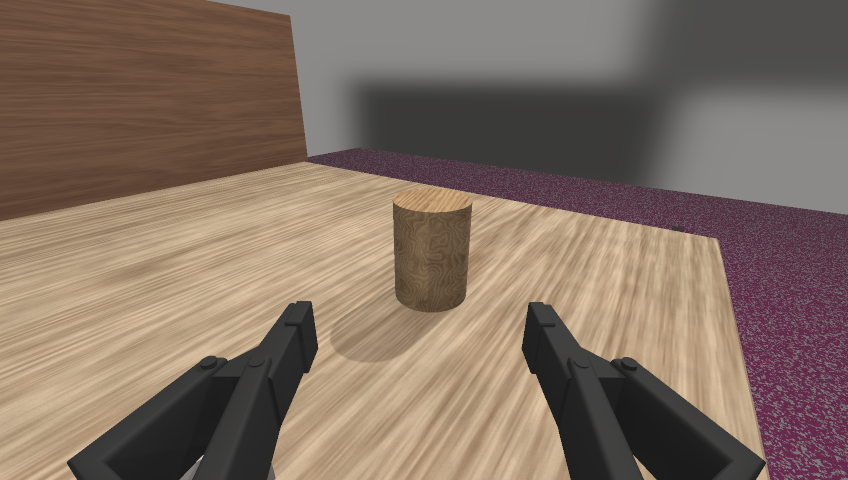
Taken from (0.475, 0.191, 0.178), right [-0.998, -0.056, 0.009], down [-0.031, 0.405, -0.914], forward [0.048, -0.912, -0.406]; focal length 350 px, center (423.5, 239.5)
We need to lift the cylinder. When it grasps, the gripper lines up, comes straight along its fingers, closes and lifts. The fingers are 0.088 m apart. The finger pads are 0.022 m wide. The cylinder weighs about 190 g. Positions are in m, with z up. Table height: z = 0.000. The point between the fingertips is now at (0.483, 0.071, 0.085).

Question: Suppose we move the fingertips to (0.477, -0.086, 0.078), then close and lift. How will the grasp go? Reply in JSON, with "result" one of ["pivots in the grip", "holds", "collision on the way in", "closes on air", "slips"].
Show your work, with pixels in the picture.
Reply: Open fingertips: (386, 215) and (491, 216)
Their height above the table: 0.078 m
Way in: clear.
The fingers overlap it by 0.028 m from their tips.
Width at the pads: 0.064 m
Once gripped, the pads press on it about 10° from head-on.
Weight: about 190 g
Center of mass: (431, 248)
The pads can hold that.
Answer: {"result": "holds"}

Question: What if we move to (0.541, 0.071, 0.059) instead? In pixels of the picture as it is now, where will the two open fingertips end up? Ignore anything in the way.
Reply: (196, 367) and (388, 367)

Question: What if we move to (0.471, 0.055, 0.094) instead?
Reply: (351, 287) and (545, 288)

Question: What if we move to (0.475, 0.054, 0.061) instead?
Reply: (348, 343) and (526, 344)

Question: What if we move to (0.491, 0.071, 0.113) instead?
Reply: (284, 266) and (510, 267)
